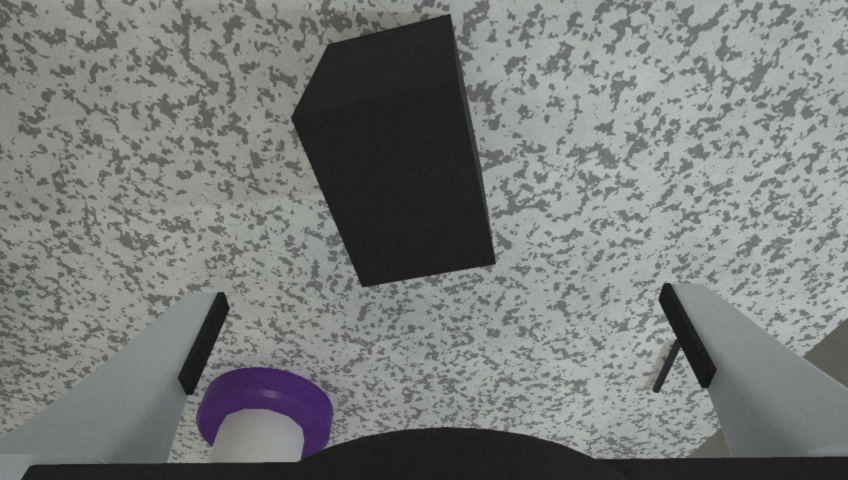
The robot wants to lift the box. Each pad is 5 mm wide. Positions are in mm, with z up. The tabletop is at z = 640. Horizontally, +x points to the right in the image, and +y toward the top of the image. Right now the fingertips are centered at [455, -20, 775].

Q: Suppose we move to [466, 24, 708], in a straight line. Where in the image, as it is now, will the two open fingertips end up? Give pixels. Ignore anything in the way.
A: [304, 21] and [662, 9]

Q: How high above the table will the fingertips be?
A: 68 mm

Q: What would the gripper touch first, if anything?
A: Nothing
